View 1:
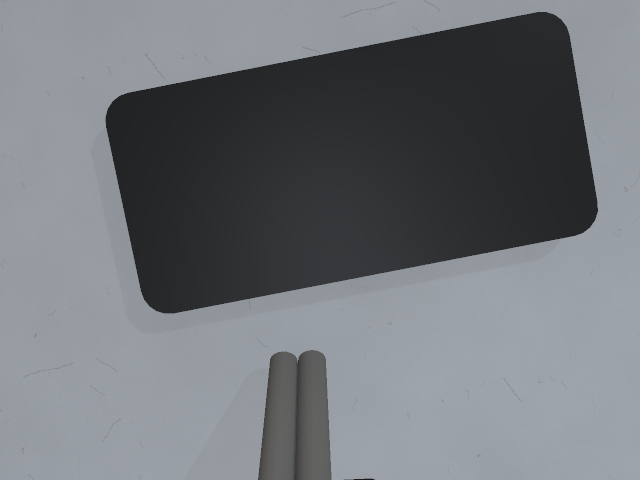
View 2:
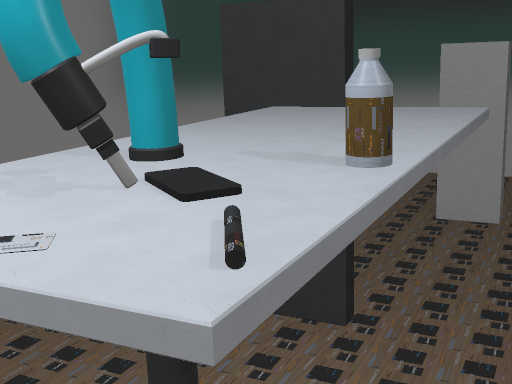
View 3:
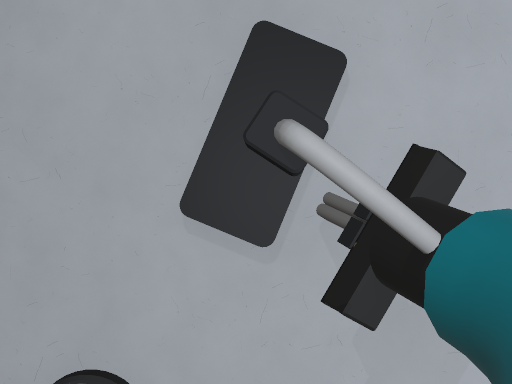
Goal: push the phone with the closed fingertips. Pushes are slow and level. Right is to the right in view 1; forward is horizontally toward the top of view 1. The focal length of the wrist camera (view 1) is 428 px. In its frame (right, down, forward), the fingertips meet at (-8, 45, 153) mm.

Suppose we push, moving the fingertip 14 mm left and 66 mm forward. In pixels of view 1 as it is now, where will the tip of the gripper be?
(258, 179)

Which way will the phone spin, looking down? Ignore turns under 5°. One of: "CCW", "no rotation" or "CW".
CW
